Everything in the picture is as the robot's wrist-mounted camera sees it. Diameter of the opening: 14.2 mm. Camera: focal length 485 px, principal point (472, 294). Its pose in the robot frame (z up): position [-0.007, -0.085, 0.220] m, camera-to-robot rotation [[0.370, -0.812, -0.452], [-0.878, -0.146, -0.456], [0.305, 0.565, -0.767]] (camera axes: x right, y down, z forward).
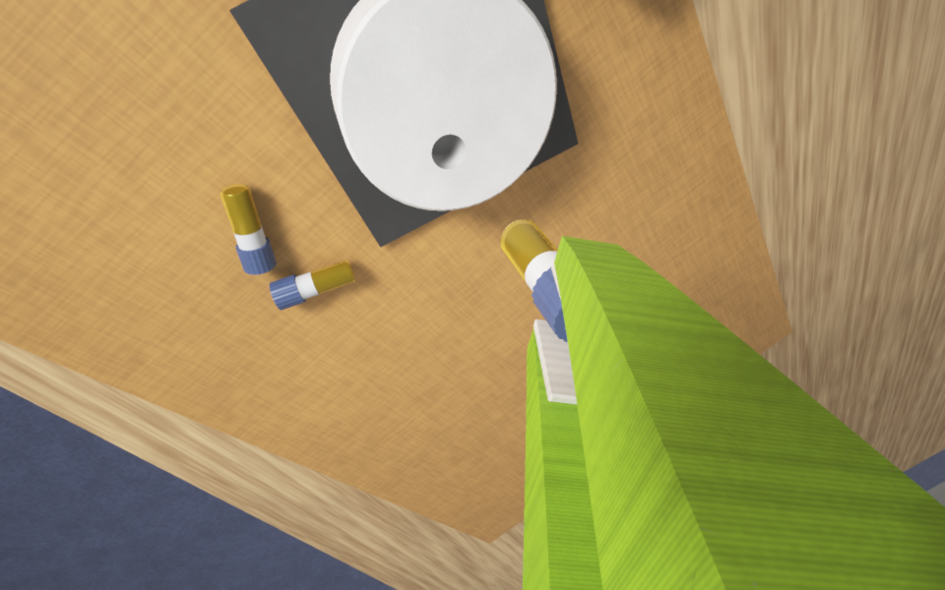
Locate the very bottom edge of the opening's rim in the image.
(449, 169)

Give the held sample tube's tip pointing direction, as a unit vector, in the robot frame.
[0.00, 0.00, -1.00]

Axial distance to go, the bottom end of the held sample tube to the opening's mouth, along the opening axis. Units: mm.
71.5 mm

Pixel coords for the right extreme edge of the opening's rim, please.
(465, 150)

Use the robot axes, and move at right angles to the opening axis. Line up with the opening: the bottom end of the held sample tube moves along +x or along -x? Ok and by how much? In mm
-x, 0.3 mm

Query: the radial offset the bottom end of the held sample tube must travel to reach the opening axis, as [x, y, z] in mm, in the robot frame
[-0.3, 0.8, 0.0]

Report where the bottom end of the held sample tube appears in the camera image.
(518, 236)

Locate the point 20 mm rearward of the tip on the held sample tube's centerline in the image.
(548, 273)

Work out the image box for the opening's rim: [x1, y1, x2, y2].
[431, 134, 465, 169]

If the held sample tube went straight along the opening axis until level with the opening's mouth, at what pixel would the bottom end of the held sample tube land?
(451, 152)

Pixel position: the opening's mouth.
(449, 152)

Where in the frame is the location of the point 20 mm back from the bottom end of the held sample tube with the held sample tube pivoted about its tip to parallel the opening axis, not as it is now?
(548, 273)

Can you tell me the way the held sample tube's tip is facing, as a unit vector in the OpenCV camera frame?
[-0.30, -0.57, 0.77]
